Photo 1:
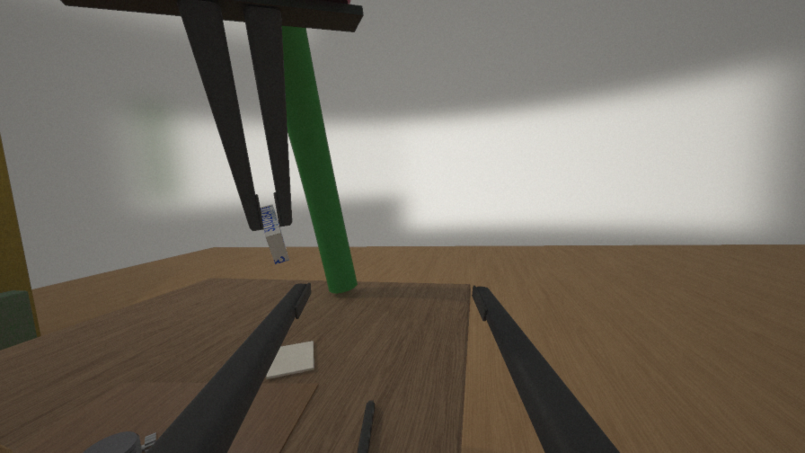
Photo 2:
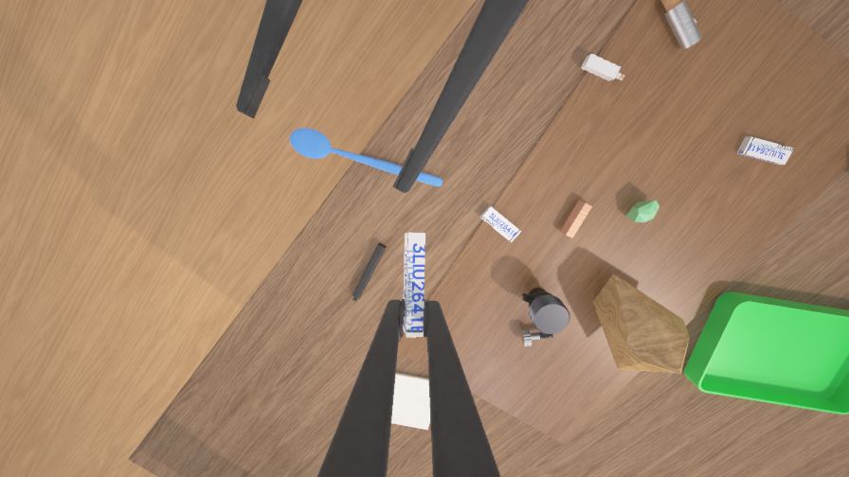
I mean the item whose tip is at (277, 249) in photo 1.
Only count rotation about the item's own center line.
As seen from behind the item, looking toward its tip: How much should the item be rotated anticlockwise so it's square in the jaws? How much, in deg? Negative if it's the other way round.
7
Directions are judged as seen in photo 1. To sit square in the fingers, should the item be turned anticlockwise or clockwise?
Clockwise
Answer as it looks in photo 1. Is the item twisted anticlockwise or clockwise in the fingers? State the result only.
Anticlockwise
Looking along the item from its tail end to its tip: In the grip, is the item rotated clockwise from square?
Yes
